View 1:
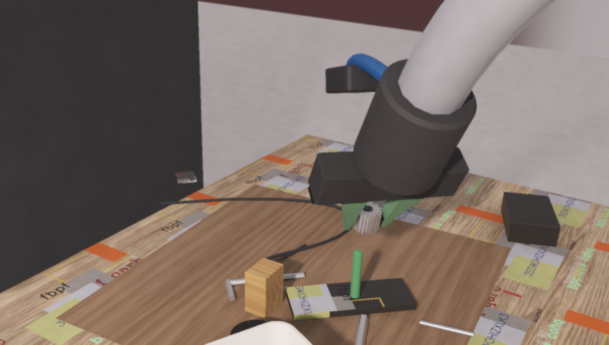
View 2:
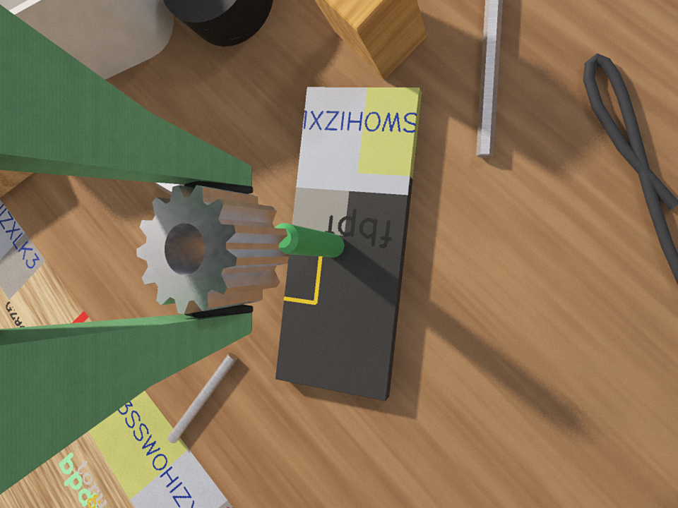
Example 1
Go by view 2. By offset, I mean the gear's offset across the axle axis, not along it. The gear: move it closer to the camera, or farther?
Farther
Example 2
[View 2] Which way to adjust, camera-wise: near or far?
Far.
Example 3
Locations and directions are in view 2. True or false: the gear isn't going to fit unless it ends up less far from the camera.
False
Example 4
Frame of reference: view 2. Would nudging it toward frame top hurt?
No
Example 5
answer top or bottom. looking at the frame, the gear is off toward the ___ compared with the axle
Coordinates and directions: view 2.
bottom
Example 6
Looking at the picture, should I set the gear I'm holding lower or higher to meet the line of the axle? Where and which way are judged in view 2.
higher
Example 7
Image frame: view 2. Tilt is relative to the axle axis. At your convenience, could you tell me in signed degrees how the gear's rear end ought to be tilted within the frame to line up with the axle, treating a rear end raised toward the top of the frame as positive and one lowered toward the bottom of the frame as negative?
+3°
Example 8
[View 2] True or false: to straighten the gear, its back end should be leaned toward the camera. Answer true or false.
true
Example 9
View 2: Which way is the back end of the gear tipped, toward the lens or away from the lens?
Away from the lens
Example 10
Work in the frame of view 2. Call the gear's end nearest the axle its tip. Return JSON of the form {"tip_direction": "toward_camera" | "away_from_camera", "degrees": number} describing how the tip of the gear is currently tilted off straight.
{"tip_direction": "toward_camera", "degrees": 8}
